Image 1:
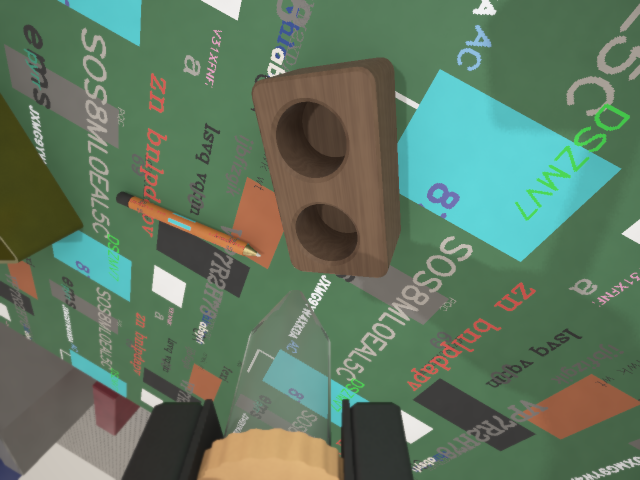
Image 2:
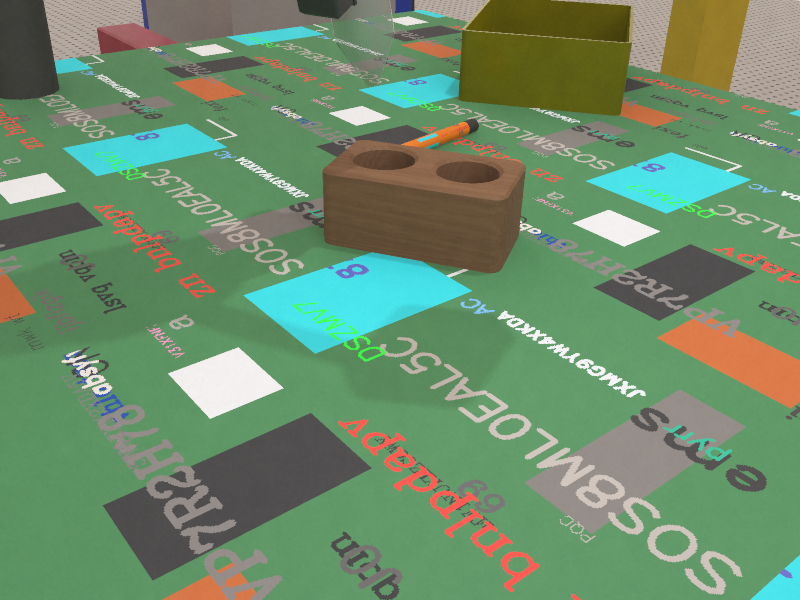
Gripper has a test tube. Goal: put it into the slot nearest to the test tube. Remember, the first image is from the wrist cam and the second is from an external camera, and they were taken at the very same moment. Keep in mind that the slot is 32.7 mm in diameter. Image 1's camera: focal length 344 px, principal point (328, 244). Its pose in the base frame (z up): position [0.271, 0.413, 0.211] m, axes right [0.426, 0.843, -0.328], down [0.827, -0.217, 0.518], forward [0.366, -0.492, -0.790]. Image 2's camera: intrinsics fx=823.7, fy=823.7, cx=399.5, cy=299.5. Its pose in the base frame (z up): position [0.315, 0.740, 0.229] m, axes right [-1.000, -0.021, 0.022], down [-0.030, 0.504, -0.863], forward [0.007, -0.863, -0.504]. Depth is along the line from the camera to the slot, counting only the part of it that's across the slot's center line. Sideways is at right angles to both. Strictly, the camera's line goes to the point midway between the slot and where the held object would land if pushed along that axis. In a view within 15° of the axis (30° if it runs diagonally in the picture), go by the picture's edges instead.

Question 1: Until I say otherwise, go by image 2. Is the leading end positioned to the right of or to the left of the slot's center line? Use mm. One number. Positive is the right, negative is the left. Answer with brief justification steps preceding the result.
Leading end at (372, 82), slot at (384, 157)
Gap along the axis ≈ 38.8 mm
Pushed straight in, it lands at (372, 155)
Its miss has a component of 12.0 px to the left
Scale that way ≈ 1.9 px/mm
Offset = 12.0 / 1.9 = 6.3 mm
Answer: -6.3

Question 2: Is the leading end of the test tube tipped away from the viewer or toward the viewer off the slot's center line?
Away

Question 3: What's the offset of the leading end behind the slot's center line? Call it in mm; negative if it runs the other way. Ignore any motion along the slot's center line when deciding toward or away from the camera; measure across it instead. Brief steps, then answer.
Image 2: leading end at (372, 82), slot at (384, 157)
Image 1: leading end at (295, 296), slot at (324, 235)
Let g be the gap along the axis, d the offset away from image 2's camera, and s the offset to the right in image 2
s ≈ -6.3 mm
In image 2 it looks 37.1 mm out along the axis: 0.94 g + 0.35 d = 37.1
In image 1 it looks 4.1 mm across the axis (right is positive): -0.53 d - 0.85 s = 4.1
Solving: g = 38.6 mm, d = 2.4 mm
Answer: 2.4

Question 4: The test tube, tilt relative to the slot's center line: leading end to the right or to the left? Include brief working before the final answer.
Leading end at (372, 82)
30 mm back along its center line: (363, 28)
If it were straight, that would be at (373, 20)
The difference has a component of 9.5 px to the left
At about 2.08 px/mm, that's 9.5 / 2.08 = 4.6 mm
Its tail end leans asin(4.6 / 30) = 9° that way, so its leading end points to the right
Answer: Right
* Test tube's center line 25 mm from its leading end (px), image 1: (289, 343)
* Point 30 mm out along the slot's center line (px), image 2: (385, 101)
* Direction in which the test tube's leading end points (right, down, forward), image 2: [0.12, 0.67, 0.73]
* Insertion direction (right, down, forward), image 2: [-0.02, 0.86, 0.50]
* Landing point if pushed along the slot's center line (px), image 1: (326, 247)
